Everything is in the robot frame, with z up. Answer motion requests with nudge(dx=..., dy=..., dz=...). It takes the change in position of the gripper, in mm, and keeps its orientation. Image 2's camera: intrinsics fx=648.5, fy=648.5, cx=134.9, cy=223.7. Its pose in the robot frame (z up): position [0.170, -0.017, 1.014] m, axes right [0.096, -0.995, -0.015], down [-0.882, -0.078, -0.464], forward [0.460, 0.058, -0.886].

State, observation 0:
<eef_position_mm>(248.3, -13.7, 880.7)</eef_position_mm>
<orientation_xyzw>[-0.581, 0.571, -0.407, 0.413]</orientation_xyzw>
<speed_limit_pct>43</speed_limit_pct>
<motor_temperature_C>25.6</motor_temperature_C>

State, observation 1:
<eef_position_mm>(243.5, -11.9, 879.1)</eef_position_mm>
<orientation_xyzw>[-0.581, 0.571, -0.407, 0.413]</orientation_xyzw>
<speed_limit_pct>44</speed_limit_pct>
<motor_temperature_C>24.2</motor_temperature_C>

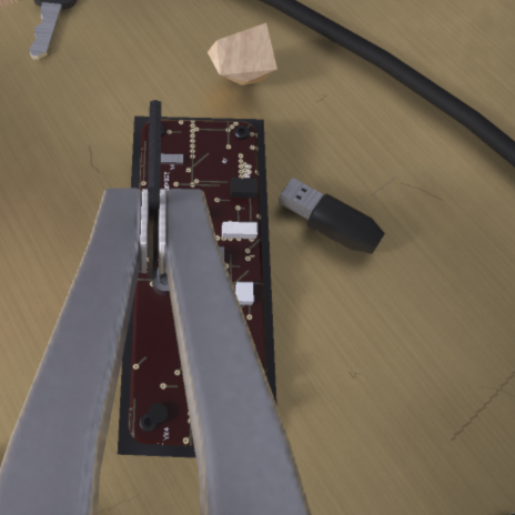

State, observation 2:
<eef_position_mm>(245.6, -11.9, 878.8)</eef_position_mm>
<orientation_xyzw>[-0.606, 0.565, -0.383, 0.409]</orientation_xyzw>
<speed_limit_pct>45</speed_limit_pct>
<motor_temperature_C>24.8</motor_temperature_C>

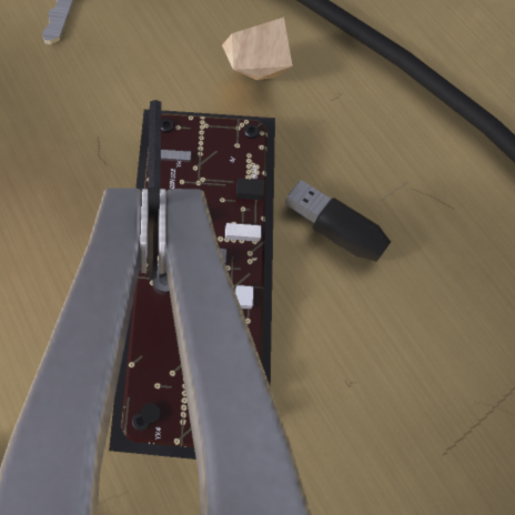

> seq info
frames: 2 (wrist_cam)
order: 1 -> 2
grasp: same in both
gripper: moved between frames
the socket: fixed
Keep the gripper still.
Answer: nudge(dx=0.0, dy=0.0, dz=0.0)
